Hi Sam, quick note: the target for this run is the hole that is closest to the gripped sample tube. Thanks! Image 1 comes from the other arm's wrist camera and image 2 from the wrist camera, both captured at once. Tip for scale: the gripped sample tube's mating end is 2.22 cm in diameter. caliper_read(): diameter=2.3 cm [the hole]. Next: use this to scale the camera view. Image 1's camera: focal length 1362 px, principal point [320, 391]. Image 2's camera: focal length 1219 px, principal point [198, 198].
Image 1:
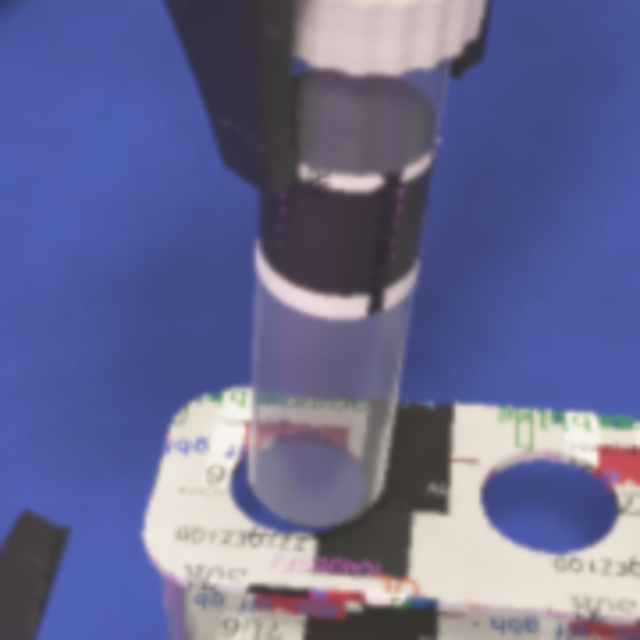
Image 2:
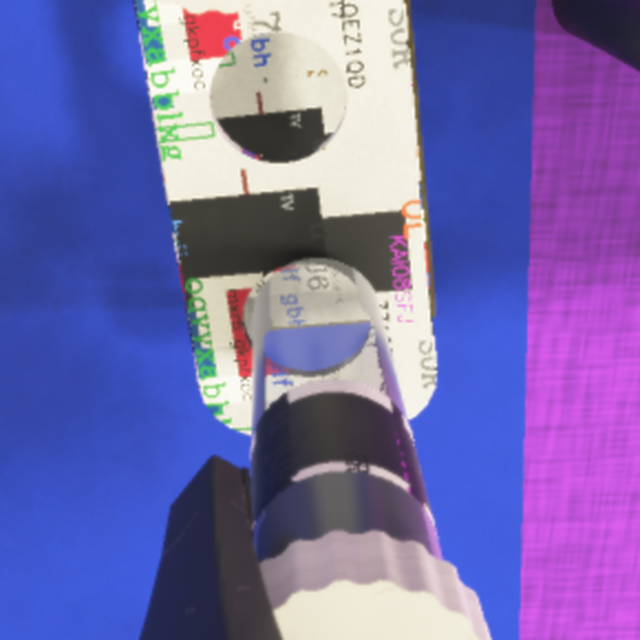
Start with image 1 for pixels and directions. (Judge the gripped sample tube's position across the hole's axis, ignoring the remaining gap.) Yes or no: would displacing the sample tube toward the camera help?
No
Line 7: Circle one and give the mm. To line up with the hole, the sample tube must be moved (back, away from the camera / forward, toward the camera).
Back, away from the camera, 2.7 mm
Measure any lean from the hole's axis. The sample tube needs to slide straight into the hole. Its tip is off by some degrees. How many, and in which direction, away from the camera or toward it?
5 degrees, away from the camera.
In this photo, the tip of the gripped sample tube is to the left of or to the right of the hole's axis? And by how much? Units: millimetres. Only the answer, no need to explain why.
right, 3.1 mm
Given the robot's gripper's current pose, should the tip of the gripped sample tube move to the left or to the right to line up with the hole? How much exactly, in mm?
left, 3.1 mm
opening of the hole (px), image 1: [297, 481]
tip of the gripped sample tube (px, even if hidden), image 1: [315, 474]
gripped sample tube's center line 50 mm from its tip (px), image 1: [338, 250]
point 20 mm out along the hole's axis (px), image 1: [294, 396]
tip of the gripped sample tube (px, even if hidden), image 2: [316, 315]
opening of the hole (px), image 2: [306, 321]
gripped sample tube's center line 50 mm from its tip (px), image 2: [333, 459]
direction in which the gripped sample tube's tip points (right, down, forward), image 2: [0.05, -0.30, 0.95]
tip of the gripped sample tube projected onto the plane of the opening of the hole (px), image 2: [316, 303]
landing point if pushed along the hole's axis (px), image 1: [316, 492]
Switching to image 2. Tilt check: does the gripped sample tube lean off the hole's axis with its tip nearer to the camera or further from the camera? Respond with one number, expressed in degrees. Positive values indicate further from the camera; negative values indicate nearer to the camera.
5
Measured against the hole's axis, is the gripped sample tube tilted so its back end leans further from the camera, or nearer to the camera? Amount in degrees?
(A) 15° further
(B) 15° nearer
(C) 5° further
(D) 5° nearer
D
